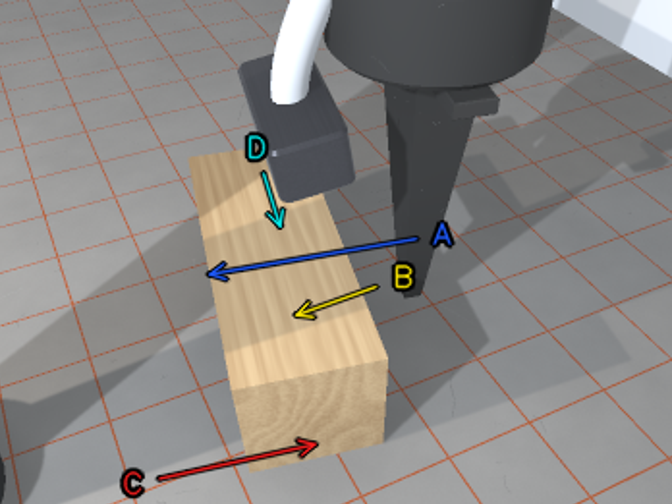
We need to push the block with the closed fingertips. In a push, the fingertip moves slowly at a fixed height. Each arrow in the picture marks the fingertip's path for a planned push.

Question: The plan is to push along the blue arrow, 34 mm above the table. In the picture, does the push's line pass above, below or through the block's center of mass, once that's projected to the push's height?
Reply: Above it

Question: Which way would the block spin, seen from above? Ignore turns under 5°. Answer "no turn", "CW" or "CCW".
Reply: CCW
